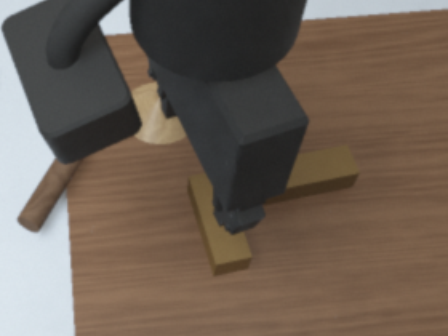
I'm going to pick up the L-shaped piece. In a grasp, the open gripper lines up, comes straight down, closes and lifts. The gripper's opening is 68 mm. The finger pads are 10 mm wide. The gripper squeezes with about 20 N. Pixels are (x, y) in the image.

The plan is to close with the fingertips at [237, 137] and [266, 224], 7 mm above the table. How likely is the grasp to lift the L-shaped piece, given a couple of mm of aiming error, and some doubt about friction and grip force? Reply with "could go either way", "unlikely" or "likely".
likely
